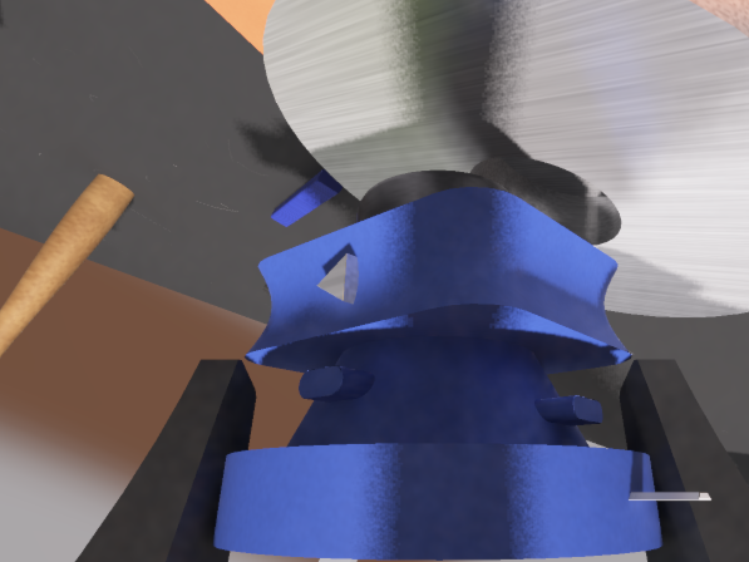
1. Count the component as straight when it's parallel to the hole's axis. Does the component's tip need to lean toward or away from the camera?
It needs to lean toward the camera.
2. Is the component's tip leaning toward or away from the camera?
It's leaning away from the camera.
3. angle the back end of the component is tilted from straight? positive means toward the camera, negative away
+3°
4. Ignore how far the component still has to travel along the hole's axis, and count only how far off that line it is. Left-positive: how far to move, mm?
-16.7 mm
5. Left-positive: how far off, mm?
16.7 mm
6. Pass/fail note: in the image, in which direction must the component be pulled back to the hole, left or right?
Right
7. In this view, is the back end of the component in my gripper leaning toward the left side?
No
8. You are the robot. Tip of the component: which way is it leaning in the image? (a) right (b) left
b
